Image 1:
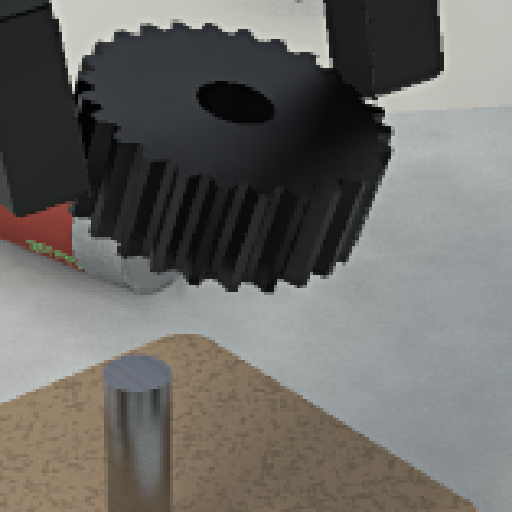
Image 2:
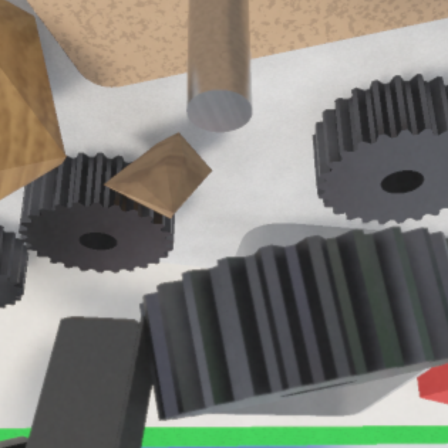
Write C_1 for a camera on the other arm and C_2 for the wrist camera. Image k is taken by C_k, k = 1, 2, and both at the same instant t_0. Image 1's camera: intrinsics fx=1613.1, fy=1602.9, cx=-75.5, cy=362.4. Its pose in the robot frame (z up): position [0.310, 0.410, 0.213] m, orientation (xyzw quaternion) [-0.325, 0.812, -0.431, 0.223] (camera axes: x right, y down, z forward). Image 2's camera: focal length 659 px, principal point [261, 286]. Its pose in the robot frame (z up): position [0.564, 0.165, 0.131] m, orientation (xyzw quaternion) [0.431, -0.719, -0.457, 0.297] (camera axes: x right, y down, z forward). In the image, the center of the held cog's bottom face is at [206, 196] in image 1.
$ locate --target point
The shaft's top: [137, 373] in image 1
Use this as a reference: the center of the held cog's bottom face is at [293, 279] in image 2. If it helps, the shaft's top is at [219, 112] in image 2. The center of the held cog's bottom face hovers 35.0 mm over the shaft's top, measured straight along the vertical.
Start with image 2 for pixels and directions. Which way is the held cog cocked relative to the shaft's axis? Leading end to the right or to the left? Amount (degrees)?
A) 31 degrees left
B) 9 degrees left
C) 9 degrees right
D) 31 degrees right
B

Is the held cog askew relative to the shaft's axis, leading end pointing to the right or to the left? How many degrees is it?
Left, 9 degrees

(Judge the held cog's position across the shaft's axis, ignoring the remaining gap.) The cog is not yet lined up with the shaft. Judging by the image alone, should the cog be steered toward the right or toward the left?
Toward the left

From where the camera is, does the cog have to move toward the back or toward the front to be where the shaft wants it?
front

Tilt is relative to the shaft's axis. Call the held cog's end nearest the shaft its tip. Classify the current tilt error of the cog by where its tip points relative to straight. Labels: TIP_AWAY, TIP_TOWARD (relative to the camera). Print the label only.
TIP_TOWARD

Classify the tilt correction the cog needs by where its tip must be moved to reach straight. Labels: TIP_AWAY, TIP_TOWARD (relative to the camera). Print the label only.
TIP_AWAY
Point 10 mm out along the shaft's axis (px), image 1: [136, 327]
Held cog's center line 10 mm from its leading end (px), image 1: [221, 149]
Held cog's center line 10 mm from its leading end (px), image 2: [305, 335]
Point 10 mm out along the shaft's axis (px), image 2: [220, 155]
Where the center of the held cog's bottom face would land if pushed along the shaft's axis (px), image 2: [284, 117]
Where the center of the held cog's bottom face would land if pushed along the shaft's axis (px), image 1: [204, 364]
